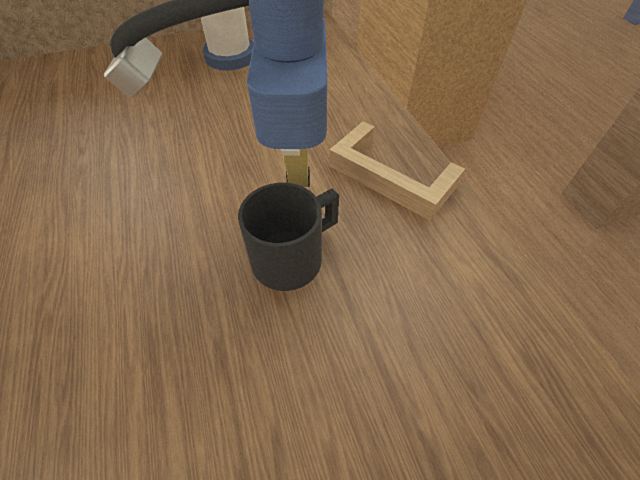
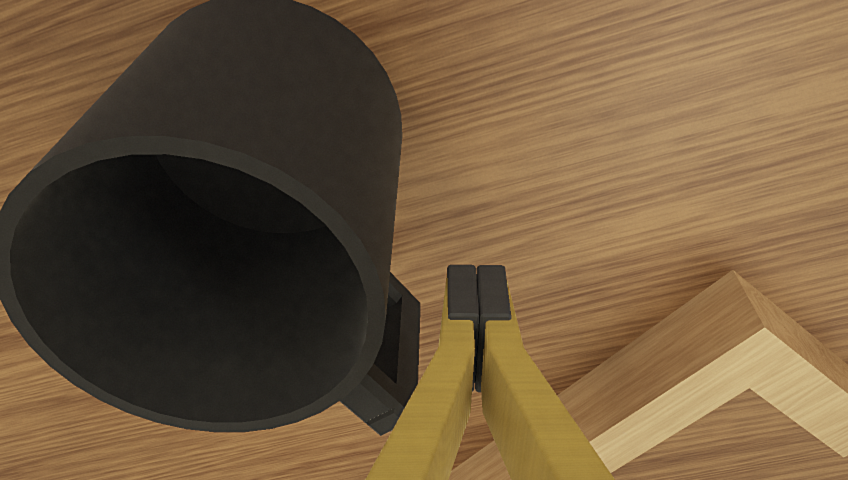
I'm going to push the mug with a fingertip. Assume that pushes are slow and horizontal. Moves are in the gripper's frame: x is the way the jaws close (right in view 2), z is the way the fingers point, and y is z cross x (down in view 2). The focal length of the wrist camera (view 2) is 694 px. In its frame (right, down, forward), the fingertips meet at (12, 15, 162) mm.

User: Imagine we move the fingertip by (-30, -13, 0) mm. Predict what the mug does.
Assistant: It slides, and turns counterclockwise by about 10° (seen from above).

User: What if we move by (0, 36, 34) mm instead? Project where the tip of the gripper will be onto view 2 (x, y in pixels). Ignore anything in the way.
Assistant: (463, 318)

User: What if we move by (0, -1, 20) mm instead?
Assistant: (470, 247)

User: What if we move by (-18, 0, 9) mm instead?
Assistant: (397, 278)

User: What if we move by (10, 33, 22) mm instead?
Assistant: (498, 341)

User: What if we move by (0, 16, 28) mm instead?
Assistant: (467, 280)

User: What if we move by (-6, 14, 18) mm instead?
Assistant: (445, 298)

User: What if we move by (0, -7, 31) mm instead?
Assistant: (470, 205)
